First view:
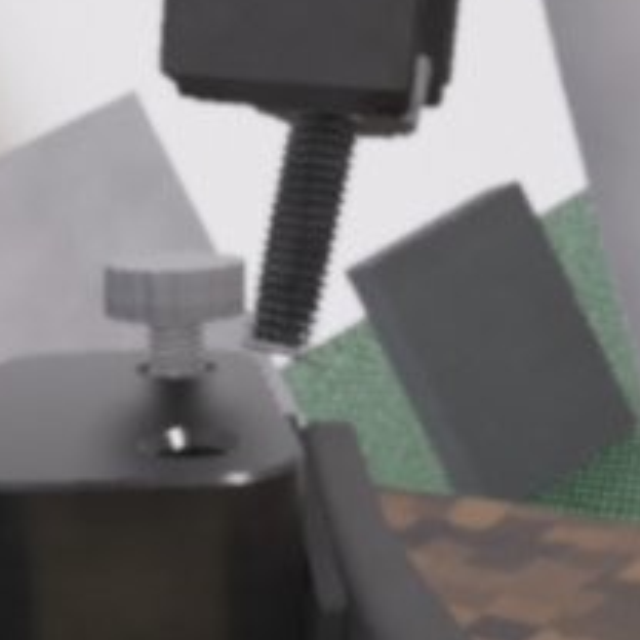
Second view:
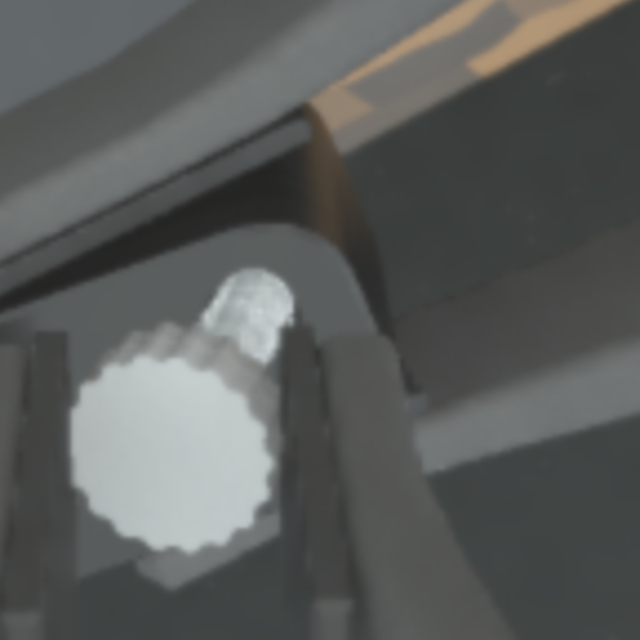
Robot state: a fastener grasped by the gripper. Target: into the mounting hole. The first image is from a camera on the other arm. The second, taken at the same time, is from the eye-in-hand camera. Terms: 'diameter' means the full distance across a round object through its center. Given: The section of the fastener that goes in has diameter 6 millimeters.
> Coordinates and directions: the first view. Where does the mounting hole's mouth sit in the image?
(191, 443)
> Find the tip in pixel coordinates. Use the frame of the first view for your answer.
(276, 353)
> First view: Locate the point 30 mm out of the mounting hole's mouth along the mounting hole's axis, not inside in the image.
(181, 67)
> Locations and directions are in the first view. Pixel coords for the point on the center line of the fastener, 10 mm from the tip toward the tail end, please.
(302, 228)
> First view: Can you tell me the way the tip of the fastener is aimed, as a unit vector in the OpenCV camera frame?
[-0.21, 0.98, -0.06]
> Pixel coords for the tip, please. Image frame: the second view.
(257, 303)
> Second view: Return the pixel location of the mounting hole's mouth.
(250, 325)
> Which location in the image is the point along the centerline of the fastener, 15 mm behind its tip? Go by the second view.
(205, 390)
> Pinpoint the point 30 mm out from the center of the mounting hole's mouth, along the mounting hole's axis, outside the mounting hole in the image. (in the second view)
(269, 571)
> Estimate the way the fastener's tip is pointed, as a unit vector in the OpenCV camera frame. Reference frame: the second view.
[0.23, -0.32, 0.92]
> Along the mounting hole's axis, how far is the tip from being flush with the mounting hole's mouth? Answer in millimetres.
7.8 mm
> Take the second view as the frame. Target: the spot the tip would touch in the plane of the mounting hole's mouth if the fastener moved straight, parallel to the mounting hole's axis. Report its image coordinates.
(252, 249)
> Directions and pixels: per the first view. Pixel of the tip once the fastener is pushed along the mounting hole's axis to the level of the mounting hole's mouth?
(277, 449)
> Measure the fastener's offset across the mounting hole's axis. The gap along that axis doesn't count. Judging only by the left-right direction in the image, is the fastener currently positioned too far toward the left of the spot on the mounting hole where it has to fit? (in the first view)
No
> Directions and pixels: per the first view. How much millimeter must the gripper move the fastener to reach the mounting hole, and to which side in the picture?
6.9 mm to the left
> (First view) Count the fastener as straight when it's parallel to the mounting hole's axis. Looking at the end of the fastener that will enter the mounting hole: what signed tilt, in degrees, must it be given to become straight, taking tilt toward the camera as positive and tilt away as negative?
-14°
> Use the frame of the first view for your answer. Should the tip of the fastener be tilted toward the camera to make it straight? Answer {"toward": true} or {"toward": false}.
{"toward": false}
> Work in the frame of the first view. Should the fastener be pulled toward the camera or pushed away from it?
pushed
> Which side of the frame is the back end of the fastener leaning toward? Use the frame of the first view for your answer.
Right
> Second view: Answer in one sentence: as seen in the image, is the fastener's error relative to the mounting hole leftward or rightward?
Its error is rightward.
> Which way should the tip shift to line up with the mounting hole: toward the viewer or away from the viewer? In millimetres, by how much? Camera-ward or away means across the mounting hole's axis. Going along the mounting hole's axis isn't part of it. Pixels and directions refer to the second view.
7.3 mm away
